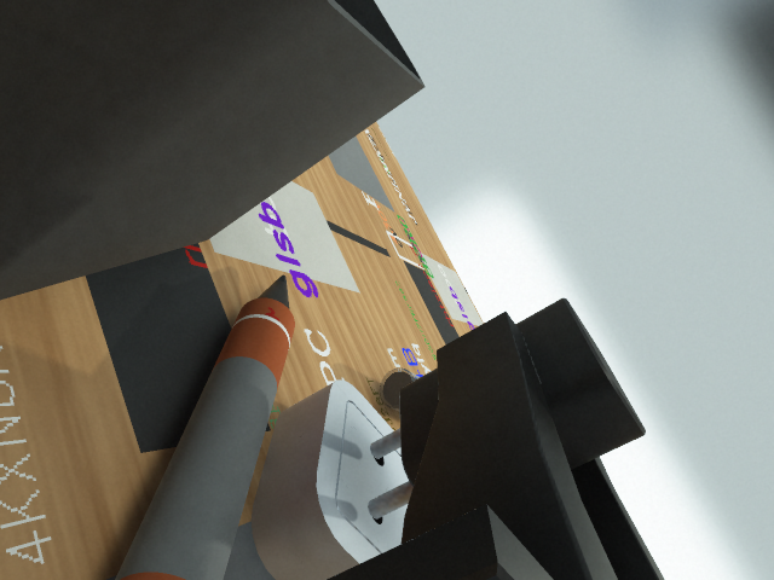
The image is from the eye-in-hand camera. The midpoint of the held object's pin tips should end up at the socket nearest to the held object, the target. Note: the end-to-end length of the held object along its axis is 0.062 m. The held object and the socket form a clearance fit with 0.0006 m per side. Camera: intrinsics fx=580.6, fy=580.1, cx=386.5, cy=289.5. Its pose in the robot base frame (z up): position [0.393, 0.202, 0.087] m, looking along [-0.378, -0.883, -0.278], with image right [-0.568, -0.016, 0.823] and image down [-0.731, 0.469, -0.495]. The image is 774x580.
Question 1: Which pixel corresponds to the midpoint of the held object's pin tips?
(372, 479)
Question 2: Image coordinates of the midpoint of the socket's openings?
(377, 483)
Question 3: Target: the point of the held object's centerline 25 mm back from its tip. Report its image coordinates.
(459, 434)
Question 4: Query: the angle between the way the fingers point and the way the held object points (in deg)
90
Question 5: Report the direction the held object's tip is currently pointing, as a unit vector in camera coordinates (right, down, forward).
[-0.82, 0.51, 0.27]
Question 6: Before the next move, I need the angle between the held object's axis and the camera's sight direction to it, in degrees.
64
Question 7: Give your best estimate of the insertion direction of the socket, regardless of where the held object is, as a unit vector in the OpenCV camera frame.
[-0.82, 0.50, 0.28]
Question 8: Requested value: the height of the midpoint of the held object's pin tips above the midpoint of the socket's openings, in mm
2.4
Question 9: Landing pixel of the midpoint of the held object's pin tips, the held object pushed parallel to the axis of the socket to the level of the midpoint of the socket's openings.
(365, 483)
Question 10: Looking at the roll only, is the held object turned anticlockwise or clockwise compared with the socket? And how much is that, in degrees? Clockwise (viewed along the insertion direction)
1° anticlockwise
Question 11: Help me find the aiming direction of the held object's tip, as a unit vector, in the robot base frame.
[-0.01, 0.01, -1.00]
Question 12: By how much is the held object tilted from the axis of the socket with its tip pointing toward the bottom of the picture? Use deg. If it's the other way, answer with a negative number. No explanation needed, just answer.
1
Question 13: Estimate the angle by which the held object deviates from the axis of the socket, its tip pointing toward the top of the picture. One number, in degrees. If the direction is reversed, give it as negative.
-1
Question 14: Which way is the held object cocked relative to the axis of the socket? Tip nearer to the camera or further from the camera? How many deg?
0°
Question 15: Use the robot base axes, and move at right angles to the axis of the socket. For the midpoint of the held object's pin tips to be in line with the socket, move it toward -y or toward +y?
-y
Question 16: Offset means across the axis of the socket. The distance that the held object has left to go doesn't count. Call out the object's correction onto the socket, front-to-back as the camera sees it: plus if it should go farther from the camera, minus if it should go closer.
+6.5 mm
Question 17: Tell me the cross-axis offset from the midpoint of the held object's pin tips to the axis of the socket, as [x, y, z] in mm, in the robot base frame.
[-5.1, -4.1, 0.0]
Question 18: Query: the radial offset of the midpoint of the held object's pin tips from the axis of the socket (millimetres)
6.6
